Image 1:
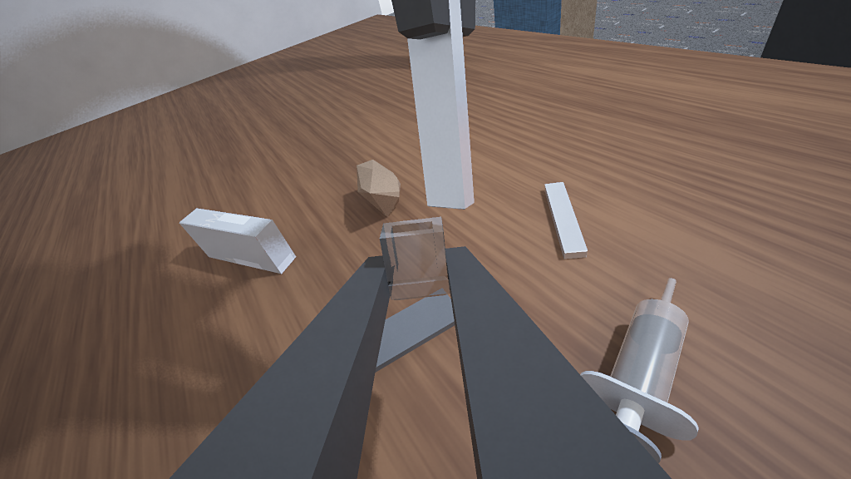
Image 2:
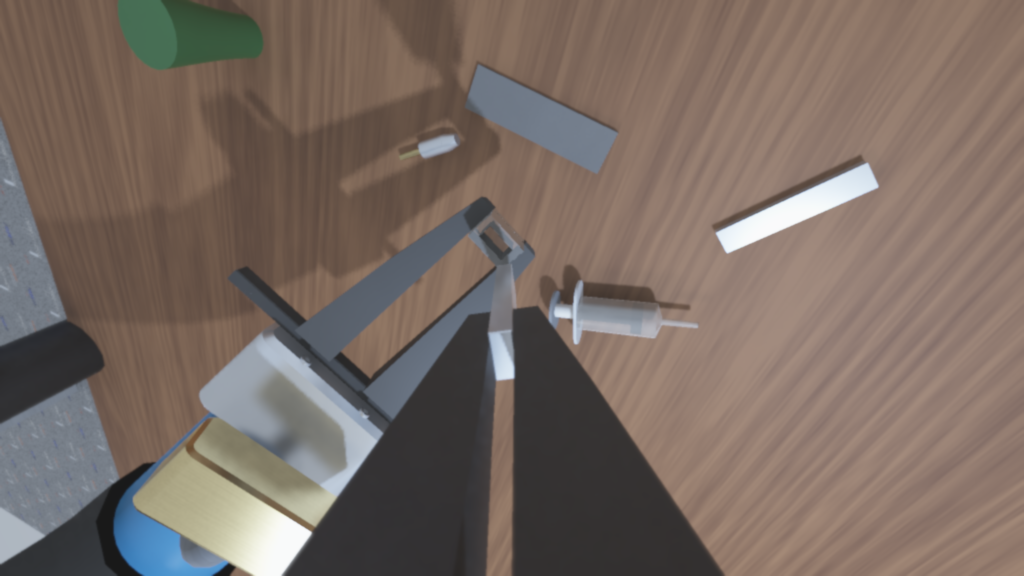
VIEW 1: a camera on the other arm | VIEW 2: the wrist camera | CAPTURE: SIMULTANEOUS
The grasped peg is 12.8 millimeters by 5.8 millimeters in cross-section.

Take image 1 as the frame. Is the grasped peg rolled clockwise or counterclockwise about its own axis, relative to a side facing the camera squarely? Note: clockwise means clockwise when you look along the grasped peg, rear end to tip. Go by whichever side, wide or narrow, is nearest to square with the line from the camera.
clockwise
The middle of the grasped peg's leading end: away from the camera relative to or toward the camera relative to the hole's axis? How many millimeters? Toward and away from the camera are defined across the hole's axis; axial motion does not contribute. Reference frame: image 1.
5.5 mm toward
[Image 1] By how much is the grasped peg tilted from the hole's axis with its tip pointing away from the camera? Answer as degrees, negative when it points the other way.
-2
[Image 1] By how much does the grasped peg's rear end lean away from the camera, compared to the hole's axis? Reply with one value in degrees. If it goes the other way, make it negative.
+2
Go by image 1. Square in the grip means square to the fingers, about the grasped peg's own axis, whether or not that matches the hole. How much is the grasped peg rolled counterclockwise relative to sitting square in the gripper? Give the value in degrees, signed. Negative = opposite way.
0
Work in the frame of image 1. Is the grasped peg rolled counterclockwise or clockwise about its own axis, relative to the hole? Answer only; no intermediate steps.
clockwise
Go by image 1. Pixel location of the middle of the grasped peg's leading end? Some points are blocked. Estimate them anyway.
(450, 205)
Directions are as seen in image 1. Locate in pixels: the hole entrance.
(411, 227)
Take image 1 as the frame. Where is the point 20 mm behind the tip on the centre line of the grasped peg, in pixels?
(444, 136)
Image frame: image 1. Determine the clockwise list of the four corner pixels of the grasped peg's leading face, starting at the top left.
(427, 206), (437, 201), (474, 203), (465, 209)
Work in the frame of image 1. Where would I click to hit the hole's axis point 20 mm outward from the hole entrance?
(403, 165)
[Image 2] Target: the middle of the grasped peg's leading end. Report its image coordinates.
(506, 279)
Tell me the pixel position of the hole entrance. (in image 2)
(495, 243)
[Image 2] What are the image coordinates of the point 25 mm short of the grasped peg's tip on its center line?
(505, 299)
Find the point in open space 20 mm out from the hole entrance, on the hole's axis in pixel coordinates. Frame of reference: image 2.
(492, 255)
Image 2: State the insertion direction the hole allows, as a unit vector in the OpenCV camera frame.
[0.03, -0.30, 0.95]
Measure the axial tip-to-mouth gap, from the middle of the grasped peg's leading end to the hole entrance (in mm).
7.7
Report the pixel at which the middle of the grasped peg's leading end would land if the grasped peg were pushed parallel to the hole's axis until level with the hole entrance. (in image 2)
(507, 274)
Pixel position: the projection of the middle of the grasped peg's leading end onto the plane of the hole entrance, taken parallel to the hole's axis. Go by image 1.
(452, 229)
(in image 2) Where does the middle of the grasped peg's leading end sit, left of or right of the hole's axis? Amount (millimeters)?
4.6 mm right
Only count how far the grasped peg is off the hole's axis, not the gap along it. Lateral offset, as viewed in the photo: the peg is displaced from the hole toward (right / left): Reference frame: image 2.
Right
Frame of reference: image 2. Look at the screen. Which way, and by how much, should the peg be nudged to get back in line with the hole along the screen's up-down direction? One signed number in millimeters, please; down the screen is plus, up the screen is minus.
-13.1 mm
